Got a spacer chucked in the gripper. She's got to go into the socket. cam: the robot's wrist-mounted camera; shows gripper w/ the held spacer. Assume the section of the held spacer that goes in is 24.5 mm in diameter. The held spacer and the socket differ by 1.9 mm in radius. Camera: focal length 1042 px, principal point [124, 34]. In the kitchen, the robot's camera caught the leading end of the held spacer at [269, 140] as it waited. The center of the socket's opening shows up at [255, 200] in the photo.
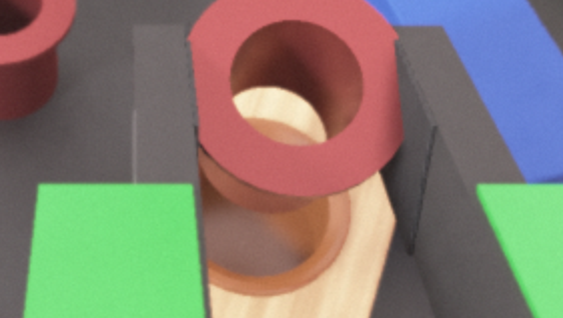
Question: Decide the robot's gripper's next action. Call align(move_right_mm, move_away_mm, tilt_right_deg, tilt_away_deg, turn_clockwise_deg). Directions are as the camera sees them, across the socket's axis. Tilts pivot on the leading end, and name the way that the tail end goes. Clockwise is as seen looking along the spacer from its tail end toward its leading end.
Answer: align(0.4, 0.7, -3, 9, 0)
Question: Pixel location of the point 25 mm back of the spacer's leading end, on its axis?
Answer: [292, 89]
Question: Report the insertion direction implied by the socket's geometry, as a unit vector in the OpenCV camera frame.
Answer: [0.00, 0.54, 0.84]
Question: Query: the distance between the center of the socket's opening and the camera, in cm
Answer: 19.9 cm
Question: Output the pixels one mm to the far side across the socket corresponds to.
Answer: 4.9
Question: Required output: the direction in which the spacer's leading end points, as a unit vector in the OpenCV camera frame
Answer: [-0.01, 0.39, 0.92]
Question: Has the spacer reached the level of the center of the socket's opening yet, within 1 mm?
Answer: no
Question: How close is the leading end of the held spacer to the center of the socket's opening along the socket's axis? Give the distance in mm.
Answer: 25.9 mm
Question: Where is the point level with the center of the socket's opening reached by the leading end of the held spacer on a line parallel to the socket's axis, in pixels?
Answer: [252, 203]
